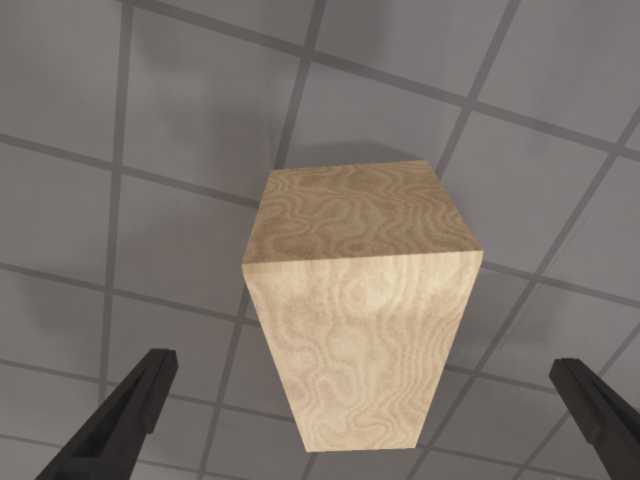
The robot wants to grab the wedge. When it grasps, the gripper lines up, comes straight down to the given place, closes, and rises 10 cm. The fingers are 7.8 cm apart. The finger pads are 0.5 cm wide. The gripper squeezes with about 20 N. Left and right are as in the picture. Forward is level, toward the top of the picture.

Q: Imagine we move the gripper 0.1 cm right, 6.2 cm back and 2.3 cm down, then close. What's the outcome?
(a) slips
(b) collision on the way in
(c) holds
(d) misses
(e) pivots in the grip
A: d

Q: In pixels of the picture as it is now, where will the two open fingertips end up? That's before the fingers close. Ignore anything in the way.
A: (232, 450) and (473, 455)
